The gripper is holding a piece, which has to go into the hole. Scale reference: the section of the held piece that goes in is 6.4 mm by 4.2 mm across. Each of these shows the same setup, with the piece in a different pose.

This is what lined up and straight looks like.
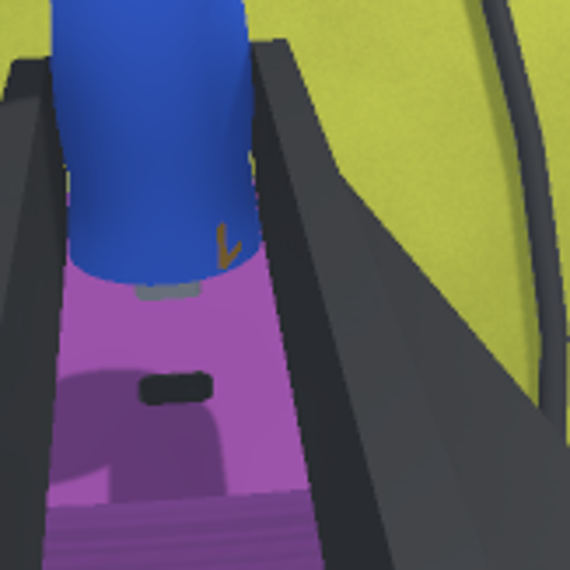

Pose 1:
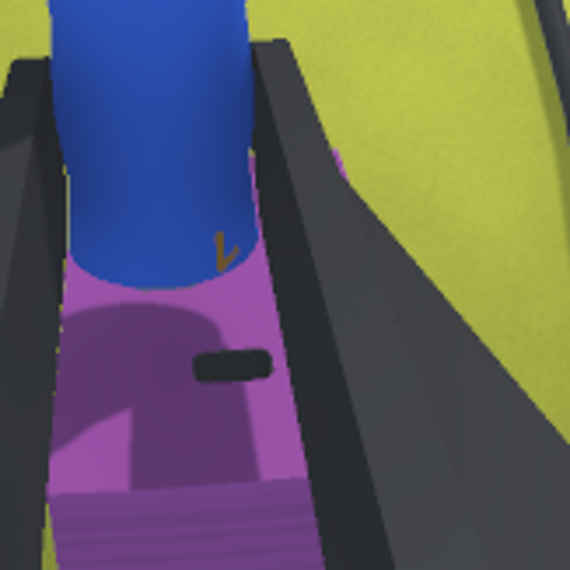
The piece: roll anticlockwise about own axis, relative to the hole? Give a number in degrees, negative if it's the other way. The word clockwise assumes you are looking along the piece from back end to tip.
0
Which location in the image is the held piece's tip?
(165, 276)
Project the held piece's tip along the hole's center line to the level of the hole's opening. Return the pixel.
(169, 322)

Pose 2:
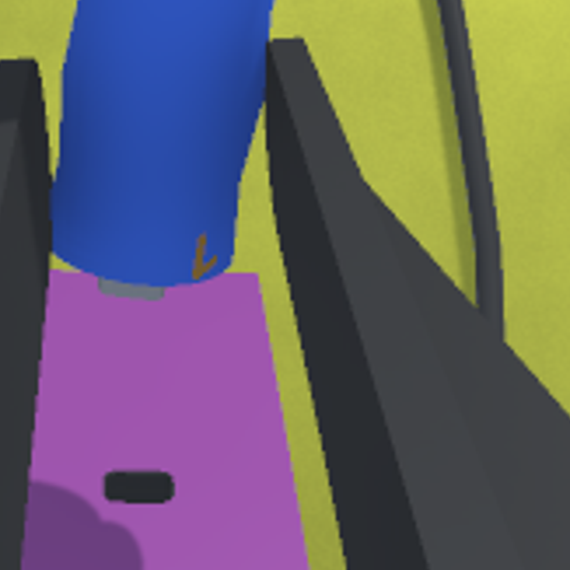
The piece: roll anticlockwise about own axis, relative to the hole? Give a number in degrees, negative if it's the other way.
0
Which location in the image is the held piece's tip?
(130, 287)
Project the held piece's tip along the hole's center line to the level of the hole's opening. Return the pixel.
(124, 490)

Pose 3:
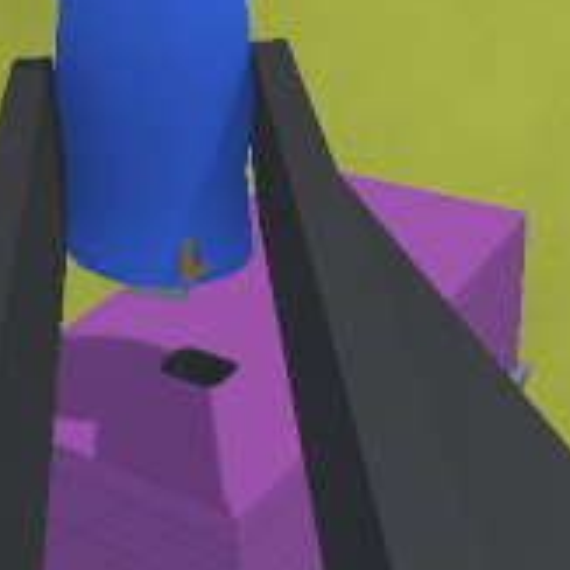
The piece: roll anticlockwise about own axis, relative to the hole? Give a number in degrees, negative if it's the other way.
16
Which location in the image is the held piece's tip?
(159, 287)
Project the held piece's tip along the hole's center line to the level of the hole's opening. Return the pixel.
(166, 379)
